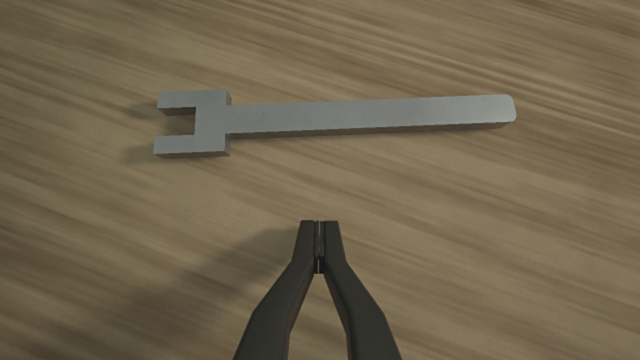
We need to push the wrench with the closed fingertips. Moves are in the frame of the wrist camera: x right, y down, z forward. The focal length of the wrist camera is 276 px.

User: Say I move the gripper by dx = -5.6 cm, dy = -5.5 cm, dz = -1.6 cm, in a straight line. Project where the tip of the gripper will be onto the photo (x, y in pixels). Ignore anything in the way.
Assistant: [199, 116]

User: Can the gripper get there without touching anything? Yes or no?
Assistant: Yes
